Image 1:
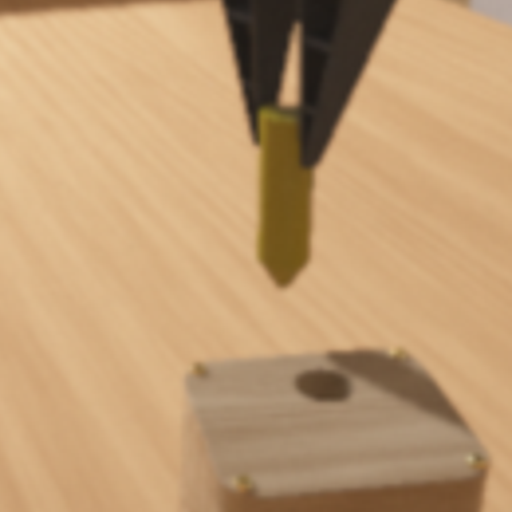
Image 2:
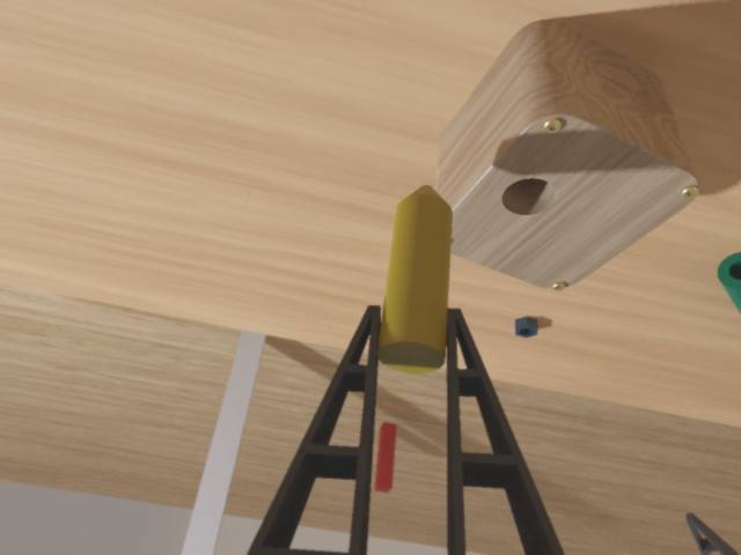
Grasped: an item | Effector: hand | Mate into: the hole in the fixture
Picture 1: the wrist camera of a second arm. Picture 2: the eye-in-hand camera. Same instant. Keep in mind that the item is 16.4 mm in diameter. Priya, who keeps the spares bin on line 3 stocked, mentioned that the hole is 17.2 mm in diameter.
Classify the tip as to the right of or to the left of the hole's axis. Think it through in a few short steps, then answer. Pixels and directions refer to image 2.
Tip at [426, 189], hole at [528, 197]
Gap along the axis ≈ 12.2 mm
Pushed straight in, it lands at [427, 161]
Its miss has a component of 99.8 px to the left
Scale that way ≈ 3.19 px/mm
Offset = 99.8 / 3.19 = 31.3 mm
Answer: Left
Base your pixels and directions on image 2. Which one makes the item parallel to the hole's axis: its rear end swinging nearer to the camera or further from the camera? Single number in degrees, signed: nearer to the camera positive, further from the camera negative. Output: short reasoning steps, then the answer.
Tip at [426, 189]
50 mm back along its center line: [412, 335]
If it were straight, that would be at [418, 334]
The difference has a component of 0.9 px further from the camera
At about 2.1 px/mm, that's 0.9 / 2.1 = 0.4 mm
Its rear end leans asin(0.4 / 50) = 0° that way
Answer: 0
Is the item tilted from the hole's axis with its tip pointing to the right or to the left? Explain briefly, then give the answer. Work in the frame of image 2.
Tip at [426, 189]
50 mm back along its center line: [412, 335]
If it were straight, that would be at [418, 334]
The difference has a component of 6.1 px to the left
At about 4.05 px/mm, that's 6.1 / 4.05 = 1.5 mm
Its rear end leans asin(1.5 / 50) = 2° that way, so its tip points to the right
Answer: Right
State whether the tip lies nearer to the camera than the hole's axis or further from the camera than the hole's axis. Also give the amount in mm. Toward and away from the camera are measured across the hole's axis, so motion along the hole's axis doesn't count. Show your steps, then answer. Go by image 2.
Image 2: tip at [426, 189], hole at [528, 197]
Image 1: tip at [282, 287], hole at [324, 385]
Let g be the gap along the axis, d the offset away from image 2's camera, and s the offset to the right in image 2
s ≈ -31.3 mm
In image 2 it looks -6.3 mm out along the axis: 0.72 g + 0.69 d + 0.08 s = -6.3
In image 1 it looks 27.9 mm out along the axis: 0.85 g - 0.44 d - 0.3 s = 27.9
Solving: g = 12.3 mm, d = -18.3 mm
Answer: Nearer, 18.3 mm
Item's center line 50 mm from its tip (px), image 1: [287, 132]
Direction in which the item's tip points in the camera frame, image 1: [0.02, 0.93, 0.37]
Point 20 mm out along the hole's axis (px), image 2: [533, 244]
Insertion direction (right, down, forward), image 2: [0.10, -0.80, 0.59]
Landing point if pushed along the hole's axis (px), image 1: [280, 322]
